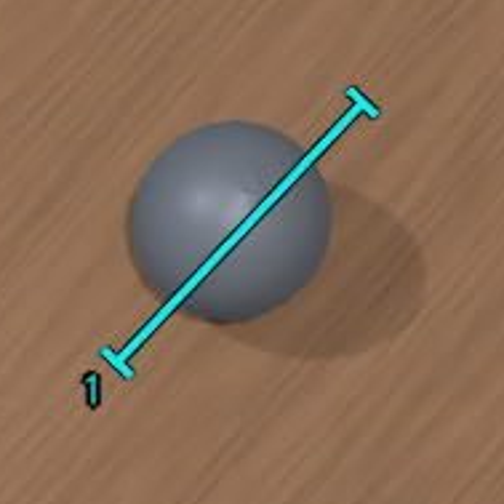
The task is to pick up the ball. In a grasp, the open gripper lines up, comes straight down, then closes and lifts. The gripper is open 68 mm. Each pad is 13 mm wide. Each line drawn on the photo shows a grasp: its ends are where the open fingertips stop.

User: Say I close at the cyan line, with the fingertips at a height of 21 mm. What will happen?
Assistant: It's held firmly, and lifts cleanly.
